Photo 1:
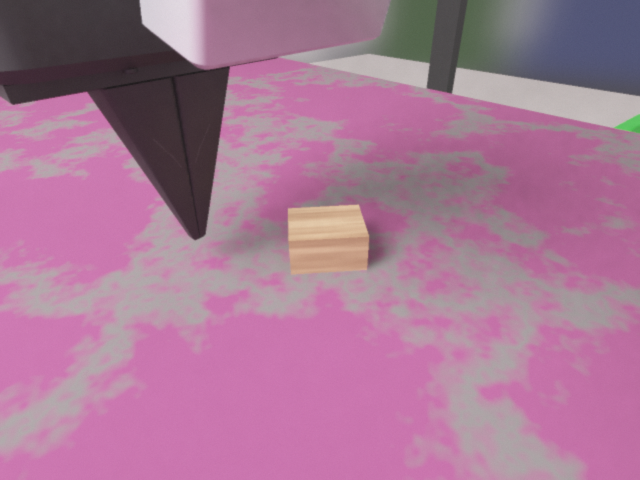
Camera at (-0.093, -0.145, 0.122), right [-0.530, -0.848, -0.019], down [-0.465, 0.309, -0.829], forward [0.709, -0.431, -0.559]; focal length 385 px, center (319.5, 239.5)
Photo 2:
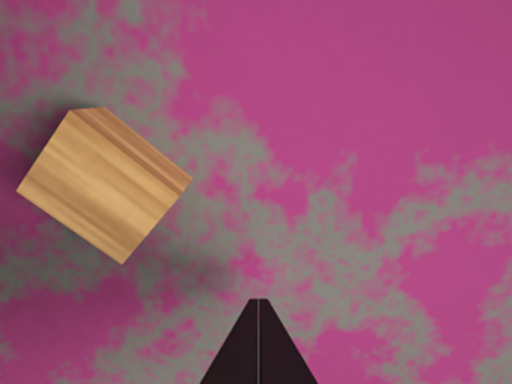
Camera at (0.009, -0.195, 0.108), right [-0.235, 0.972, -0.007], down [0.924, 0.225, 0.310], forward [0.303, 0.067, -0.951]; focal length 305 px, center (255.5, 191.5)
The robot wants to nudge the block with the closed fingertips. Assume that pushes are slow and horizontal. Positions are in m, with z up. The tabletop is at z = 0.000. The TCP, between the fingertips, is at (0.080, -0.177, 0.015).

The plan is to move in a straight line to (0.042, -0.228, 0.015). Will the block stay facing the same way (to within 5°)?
No

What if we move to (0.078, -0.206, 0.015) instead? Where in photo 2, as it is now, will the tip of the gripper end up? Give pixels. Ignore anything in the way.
(181, 282)

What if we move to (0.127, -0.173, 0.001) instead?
(242, 368)

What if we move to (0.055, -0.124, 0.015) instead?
(421, 274)
